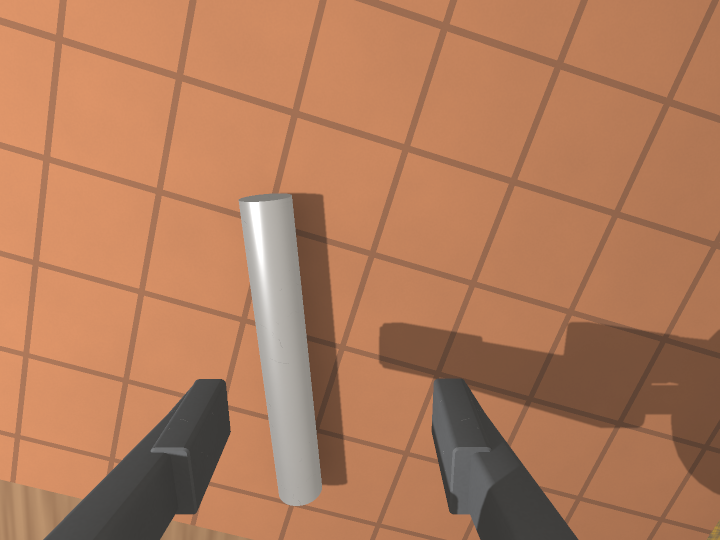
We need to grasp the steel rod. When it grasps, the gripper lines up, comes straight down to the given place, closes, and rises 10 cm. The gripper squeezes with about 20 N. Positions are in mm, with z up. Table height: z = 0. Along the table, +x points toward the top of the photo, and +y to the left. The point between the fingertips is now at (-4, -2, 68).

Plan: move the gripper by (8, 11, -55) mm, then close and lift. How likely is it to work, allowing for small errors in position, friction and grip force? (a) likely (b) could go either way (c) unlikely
b
